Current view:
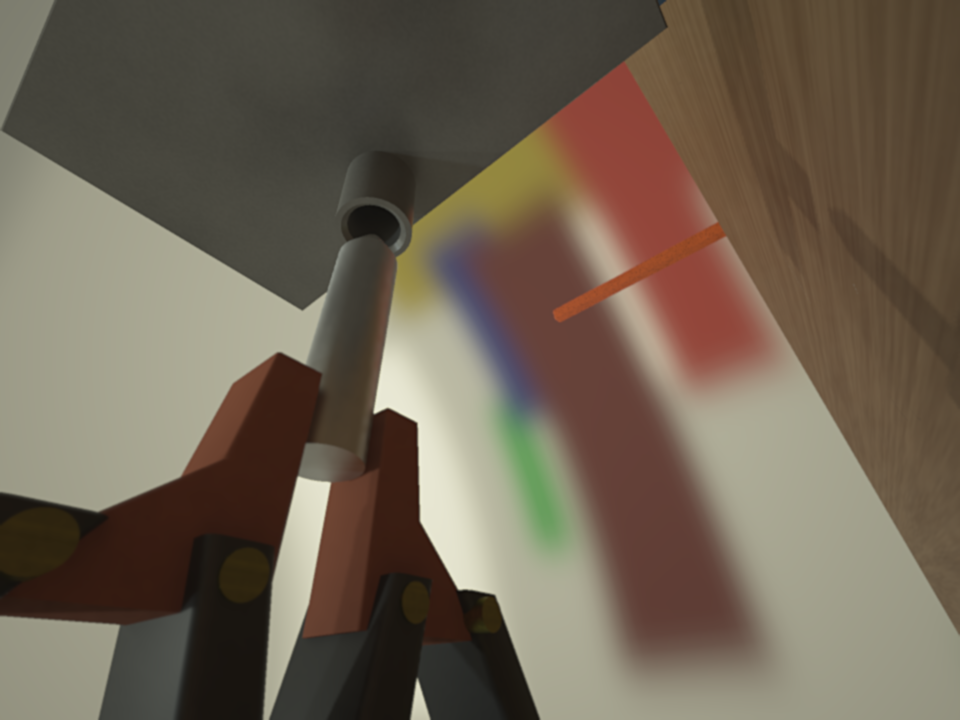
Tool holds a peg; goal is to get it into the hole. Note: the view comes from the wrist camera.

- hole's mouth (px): (373, 231)
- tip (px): (373, 241)
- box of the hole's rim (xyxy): [346, 207, 400, 252]
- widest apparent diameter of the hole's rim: 55 px
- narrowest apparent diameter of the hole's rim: 43 px
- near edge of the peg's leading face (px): (374, 234)
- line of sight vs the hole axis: 38°
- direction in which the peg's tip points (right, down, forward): [-0.01, -0.77, 0.64]
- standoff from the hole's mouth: 8.3 mm
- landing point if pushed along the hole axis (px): (377, 217)
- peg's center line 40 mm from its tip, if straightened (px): (345, 407)
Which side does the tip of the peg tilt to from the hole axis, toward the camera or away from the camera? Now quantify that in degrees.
away, 1°
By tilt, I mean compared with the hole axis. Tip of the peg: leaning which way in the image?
Right
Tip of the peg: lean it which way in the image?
Left
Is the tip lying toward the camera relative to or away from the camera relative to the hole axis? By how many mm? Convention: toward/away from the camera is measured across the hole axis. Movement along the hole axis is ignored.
toward, 3.8 mm
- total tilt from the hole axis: 3°
